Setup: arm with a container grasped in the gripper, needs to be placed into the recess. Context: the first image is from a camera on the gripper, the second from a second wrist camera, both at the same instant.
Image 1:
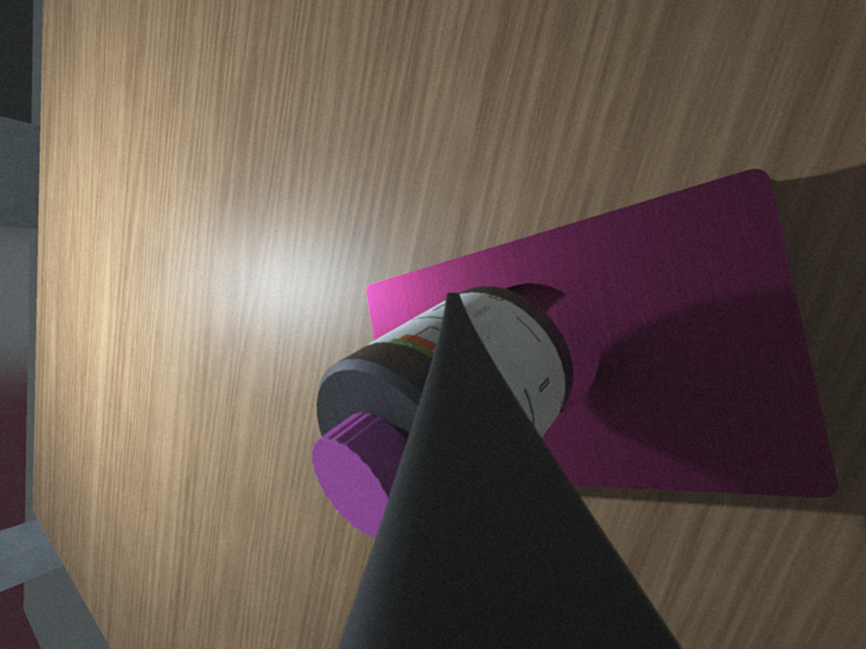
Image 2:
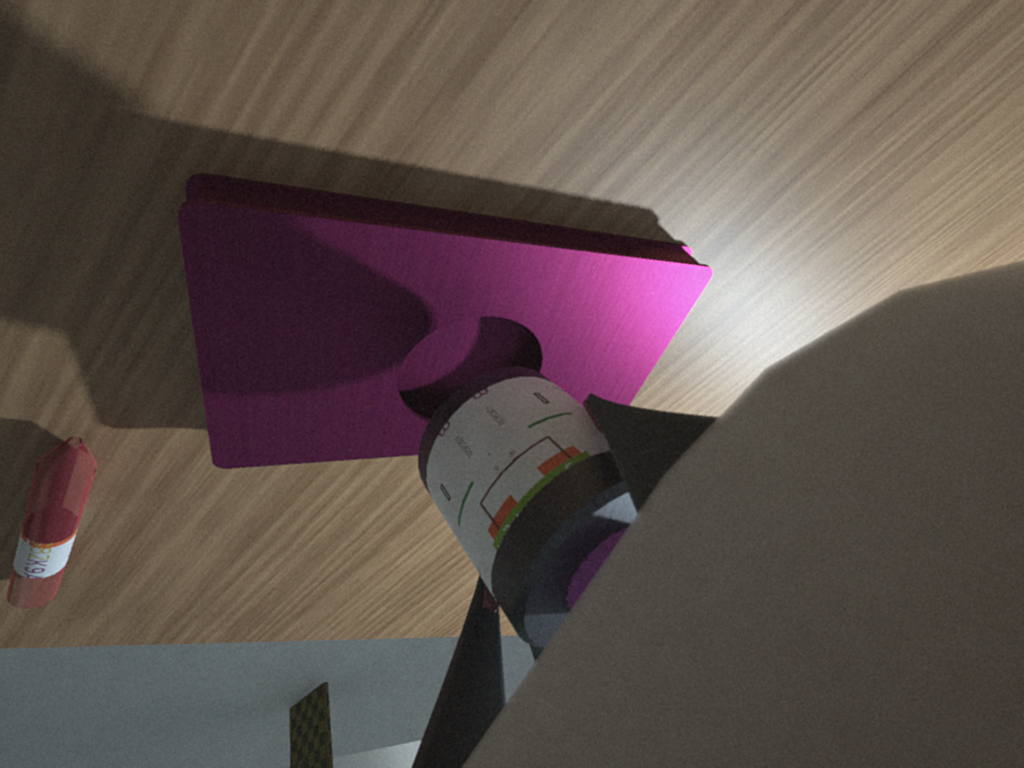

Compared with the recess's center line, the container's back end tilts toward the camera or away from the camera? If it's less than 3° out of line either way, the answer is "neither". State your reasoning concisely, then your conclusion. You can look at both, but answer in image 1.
Leading end at (500, 356)
50 mm back along its center line: (418, 428)
If it were straight, that would be at (424, 379)
The difference has a component of 25.7 px away from the camera
At about 2.74 px/mm, that's 25.7 / 2.74 = 9.4 mm
Its back end leans asin(9.4 / 50) = 11° that way, so its leading end points toward the camera
So: Away
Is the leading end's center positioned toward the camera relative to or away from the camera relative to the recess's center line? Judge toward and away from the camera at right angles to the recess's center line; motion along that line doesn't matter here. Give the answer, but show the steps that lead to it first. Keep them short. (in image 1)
Image 1: leading end at (500, 356), recess at (528, 350)
Image 2: leading end at (491, 436), recess at (472, 376)
Let g be the gap along the axis, d the offset away from image 1's camera, and s the offset downward in image 1
s ≈ -0.9 mm
In image 1 it looks 10.7 mm out along the axis: 0.38 g + 0.92 d + 0.01 s = 10.7
In image 2 it looks 22.8 mm out along the axis: 0.74 g + 0.23 d - 0.64 s = 22.8
Solving: g = 30.3 mm, d = -0.9 mm
So: Toward
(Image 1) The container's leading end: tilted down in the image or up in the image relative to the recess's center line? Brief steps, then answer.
Leading end at (500, 356)
50 mm back along its center line: (418, 428)
If it were straight, that would be at (424, 379)
The difference has a component of 46.3 px down in the image
At about 3.53 px/mm, that's 46.3 / 3.53 = 13.1 mm
Its back end leans asin(13.1 / 50) = 15° that way, so its leading end points up in the image
So: Up
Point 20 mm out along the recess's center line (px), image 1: (509, 356)
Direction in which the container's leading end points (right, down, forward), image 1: [0.60, -0.36, 0.72]
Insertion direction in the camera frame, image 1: [0.56, -0.06, 0.83]
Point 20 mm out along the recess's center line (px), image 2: (486, 413)
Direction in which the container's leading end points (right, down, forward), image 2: [-0.51, -0.45, 0.73]
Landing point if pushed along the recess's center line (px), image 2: (470, 377)
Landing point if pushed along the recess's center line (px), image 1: (529, 347)
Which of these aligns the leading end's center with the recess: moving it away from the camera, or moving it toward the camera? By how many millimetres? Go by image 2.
Toward, 0.5 mm
